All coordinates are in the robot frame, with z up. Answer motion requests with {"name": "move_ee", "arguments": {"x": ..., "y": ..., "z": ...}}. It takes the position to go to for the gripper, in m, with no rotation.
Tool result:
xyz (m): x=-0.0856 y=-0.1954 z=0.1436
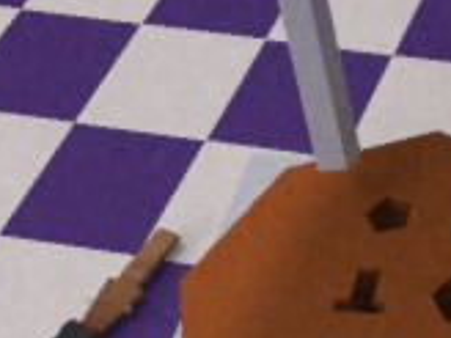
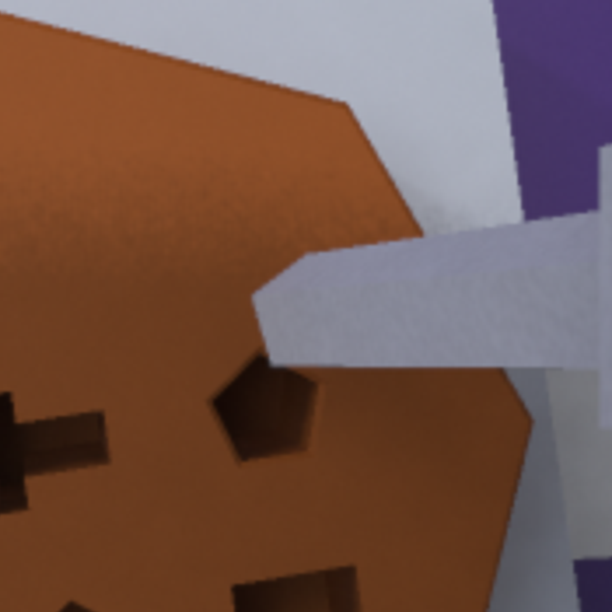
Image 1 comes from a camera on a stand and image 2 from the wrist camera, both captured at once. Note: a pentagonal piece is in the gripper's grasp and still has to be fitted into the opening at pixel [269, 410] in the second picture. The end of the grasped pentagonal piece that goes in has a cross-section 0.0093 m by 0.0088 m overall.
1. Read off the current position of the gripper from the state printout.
x=-0.0856 y=-0.1954 z=0.1436
